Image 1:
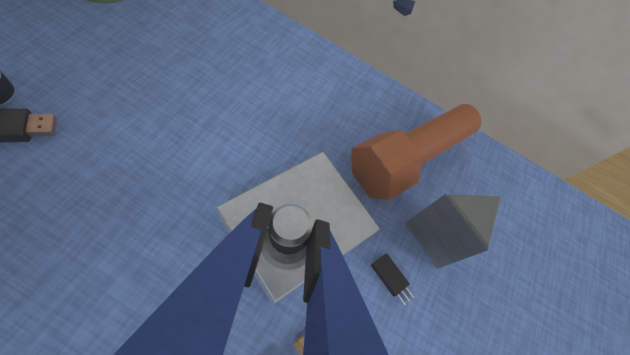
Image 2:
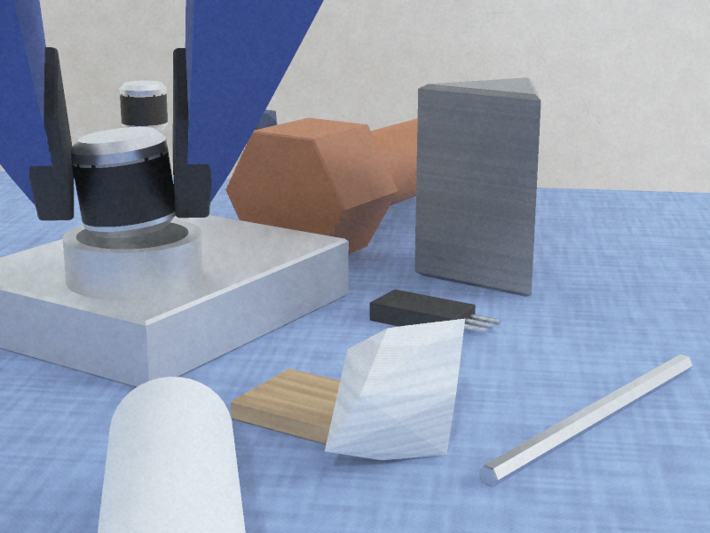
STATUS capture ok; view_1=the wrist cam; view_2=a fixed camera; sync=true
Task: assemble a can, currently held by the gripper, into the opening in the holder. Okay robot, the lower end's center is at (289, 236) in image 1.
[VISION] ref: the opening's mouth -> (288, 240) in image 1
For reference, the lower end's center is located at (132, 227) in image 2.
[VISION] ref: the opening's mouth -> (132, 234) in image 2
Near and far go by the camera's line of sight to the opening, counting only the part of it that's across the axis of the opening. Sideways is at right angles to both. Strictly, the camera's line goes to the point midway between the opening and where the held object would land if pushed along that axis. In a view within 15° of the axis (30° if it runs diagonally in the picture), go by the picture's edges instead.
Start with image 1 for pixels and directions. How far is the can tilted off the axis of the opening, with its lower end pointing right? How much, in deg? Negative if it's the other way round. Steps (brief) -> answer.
Lower end at (289, 236)
20 mm back along its center line: (290, 222)
If it were straight, that would be at (295, 224)
The difference has a component of 4.5 px left
At about 2.2 px/mm, that's 4.5 / 2.2 = 2.0 mm
Its rear end leans asin(2.0 / 20) = 6° that way, so its lower end points right
So: 6
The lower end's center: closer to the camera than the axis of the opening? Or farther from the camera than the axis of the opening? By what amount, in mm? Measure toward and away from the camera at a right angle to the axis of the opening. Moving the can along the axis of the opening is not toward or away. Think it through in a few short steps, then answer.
Image 1: lower end at (289, 236), opening at (288, 240)
Image 2: lower end at (132, 227), opening at (132, 234)
Let g be the gap along the axis, d the offset away from image 1's camera, and s the offset to the right in image 1
s ≈ -0.5 mm
In image 1 it looks 2.1 mm out along the axis: 0.29 g + 0.96 d = 2.1
In image 2 it looks 1.5 mm out along the axis: 0.97 g + 0.25 d - 0.06 s = 1.5
Solving: g = 1.0 mm, d = 1.9 mm
So: 1.9 mm farther
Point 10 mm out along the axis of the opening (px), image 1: (290, 235)
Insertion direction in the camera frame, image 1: [-0.22, 0.42, 0.88]
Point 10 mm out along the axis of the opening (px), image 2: (130, 188)
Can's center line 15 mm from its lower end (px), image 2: (120, 159)
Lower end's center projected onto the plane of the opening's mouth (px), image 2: (132, 231)
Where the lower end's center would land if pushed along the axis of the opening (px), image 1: (288, 236)
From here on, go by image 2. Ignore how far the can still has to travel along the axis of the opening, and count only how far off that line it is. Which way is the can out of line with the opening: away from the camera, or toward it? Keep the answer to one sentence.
It is out of line away from the camera.
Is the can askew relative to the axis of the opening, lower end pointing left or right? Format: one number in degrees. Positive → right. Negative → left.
6
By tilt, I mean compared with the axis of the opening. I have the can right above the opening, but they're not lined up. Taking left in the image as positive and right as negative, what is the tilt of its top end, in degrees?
6°
